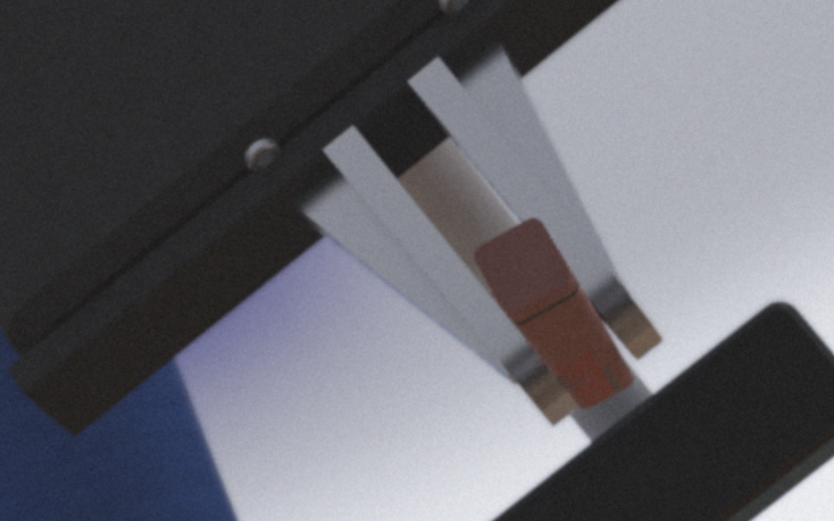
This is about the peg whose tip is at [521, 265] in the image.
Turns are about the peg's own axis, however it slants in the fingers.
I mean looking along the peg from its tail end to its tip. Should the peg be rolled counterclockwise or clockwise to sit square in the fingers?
Clockwise
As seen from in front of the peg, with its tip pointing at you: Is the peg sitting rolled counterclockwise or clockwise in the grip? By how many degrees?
Clockwise, 10°
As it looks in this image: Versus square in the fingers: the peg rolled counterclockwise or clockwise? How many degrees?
Clockwise, 10°
